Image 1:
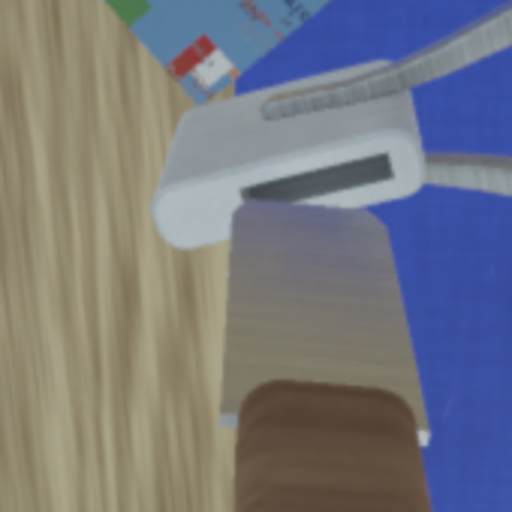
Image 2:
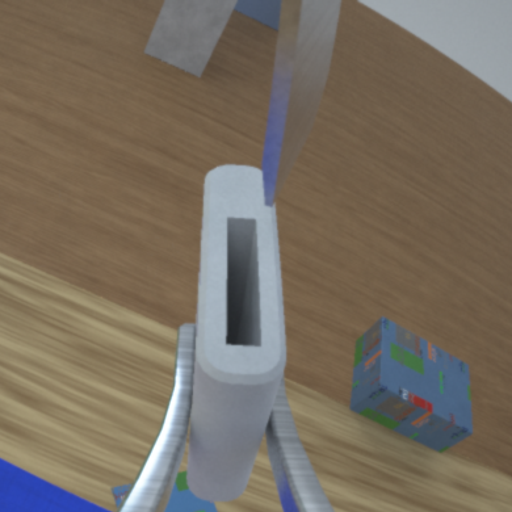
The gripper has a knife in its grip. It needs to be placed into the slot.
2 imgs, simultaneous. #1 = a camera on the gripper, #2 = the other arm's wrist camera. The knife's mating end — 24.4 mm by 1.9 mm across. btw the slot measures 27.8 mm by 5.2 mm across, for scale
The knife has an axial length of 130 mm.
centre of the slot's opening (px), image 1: (316, 183)
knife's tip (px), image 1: (307, 206)
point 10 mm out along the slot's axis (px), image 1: (316, 202)
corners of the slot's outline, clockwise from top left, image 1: (238, 188), (387, 152), (395, 178), (246, 214)
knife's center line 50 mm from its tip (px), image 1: (318, 342)
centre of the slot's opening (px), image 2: (242, 275)
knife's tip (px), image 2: (290, 162)
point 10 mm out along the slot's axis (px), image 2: (249, 230)
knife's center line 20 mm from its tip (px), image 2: (312, 29)
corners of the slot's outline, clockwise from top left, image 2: (227, 217), (256, 219), (261, 346), (225, 344)
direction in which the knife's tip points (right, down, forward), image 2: [0.01, 0.59, 0.81]
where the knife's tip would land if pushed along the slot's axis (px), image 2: (269, 276)
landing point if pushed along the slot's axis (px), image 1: (308, 161)

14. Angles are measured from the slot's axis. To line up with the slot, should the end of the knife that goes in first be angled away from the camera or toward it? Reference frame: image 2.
toward

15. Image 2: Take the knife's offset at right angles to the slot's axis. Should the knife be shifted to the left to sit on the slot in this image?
Yes

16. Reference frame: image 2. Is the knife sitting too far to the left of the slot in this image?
No

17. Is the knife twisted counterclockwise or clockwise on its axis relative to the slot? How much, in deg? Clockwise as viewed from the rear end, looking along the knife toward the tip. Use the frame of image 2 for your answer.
clockwise, 21°

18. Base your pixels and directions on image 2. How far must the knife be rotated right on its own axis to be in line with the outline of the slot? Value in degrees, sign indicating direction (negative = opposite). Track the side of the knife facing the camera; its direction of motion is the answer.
21

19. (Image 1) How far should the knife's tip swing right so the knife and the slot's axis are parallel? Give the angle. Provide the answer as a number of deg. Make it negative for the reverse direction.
2

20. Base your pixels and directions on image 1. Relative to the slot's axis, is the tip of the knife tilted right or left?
left
